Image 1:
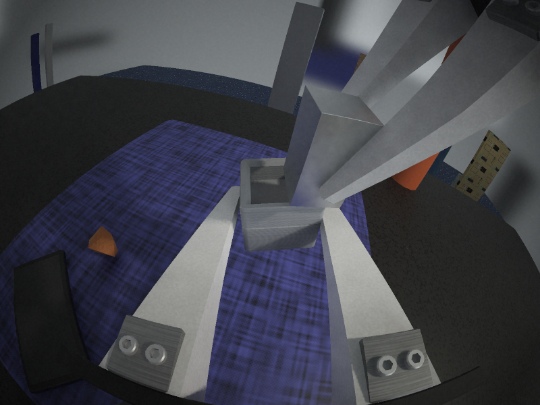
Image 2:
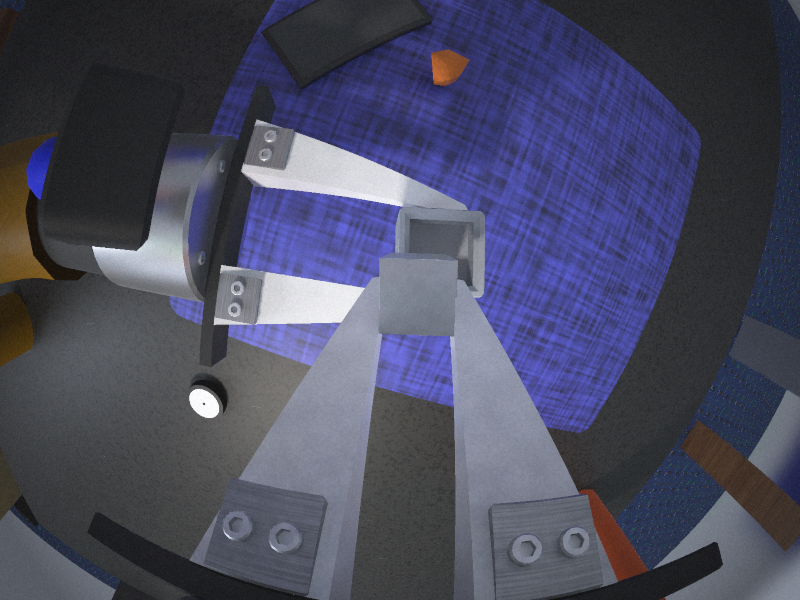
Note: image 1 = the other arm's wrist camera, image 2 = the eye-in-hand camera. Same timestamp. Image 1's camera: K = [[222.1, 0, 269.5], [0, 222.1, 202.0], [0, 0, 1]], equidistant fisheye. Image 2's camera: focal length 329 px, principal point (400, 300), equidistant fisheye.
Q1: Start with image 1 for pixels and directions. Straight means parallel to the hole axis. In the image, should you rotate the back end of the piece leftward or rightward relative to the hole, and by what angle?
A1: Leftward, 9°
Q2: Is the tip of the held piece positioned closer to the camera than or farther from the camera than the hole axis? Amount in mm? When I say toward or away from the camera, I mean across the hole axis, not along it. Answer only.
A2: 6.4 mm closer
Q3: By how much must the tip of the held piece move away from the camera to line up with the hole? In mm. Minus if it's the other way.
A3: 6.4
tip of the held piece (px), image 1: (310, 187)
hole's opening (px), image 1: (279, 178)
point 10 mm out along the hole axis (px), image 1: (280, 159)
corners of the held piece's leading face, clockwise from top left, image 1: (283, 168), (327, 172), (339, 208), (289, 206)
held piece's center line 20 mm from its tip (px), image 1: (326, 147)
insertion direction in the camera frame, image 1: [-0.02, 0.72, 0.69]
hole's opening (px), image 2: (442, 252)
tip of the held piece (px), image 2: (418, 280)
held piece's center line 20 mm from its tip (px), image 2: (417, 288)
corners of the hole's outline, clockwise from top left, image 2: (410, 217), (474, 221), (473, 286), (408, 284)
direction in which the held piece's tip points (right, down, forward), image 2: [0.06, -0.18, 0.98]
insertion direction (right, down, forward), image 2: [-0.06, -0.06, 1.00]
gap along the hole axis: 2.5 mm
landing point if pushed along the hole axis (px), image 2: (417, 280)
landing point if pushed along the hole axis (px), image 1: (309, 192)
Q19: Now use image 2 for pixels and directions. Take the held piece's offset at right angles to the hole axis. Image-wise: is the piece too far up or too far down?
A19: Too far down
